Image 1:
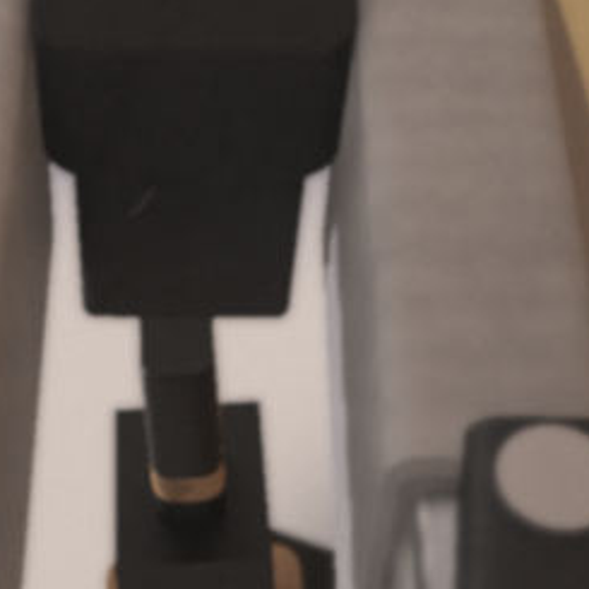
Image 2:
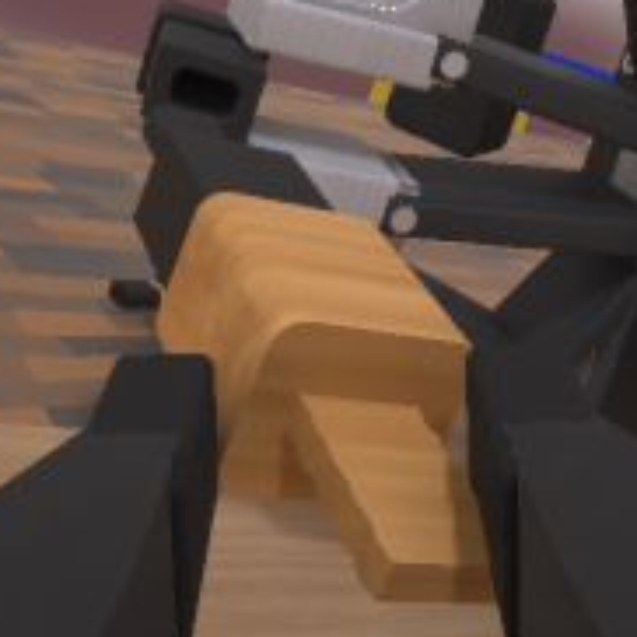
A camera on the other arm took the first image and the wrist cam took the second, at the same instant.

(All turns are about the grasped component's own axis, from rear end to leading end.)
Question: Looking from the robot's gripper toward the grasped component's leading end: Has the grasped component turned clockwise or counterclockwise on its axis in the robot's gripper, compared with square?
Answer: Clockwise

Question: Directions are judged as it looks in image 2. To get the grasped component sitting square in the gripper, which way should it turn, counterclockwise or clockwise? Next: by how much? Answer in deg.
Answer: 24° counterclockwise

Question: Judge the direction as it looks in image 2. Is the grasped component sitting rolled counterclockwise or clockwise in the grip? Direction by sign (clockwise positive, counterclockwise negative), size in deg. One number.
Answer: 24
